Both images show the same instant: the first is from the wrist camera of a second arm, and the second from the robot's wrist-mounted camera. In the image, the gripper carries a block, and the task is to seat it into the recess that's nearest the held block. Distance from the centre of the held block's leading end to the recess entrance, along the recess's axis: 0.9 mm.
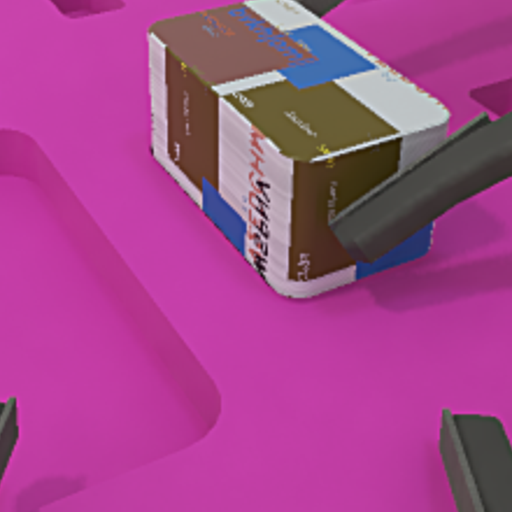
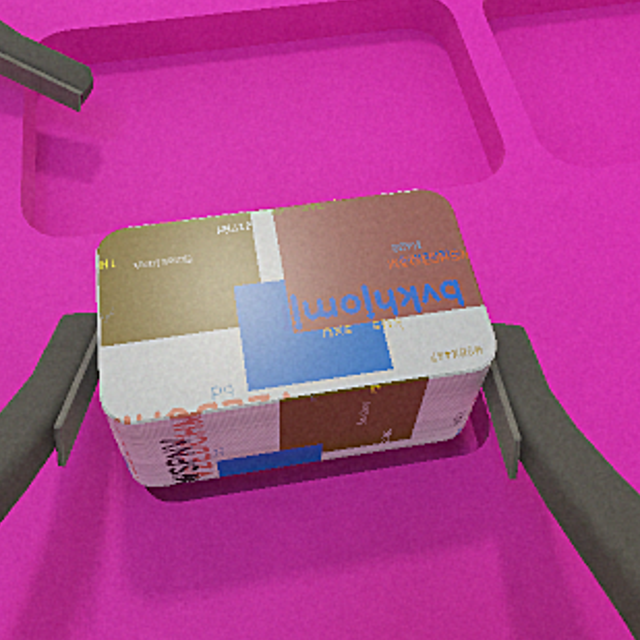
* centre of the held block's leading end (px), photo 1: x=282, y=196
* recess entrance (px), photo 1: x=282, y=190
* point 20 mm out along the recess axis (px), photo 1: x=285, y=99
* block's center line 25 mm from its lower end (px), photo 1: x=287, y=79
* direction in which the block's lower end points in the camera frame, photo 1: [-0.01, 0.82, 0.57]
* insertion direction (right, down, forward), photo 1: [0.00, 0.82, 0.58]
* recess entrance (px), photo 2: x=306, y=380
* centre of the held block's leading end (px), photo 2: x=289, y=372
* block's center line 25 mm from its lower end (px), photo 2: x=289, y=303
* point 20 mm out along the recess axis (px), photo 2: x=308, y=327
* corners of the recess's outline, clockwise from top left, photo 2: x=131, y=317, x=444, y=272, x=499, y=449, x=142, y=508
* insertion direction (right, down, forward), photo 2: [-0.01, 0.62, 0.79]
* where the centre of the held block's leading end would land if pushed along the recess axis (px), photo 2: x=289, y=374
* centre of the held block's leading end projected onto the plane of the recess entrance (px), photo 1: x=282, y=199

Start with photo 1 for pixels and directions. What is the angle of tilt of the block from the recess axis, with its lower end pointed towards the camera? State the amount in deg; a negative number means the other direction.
0

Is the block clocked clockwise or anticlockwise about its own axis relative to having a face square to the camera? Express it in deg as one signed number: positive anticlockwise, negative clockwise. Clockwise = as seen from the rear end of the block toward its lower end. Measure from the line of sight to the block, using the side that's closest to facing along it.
32

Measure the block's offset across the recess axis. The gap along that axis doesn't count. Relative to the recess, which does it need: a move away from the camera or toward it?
away

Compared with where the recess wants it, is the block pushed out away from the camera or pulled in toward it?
Pulled in

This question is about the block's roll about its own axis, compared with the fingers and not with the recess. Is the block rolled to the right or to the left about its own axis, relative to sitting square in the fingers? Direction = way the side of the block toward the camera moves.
right
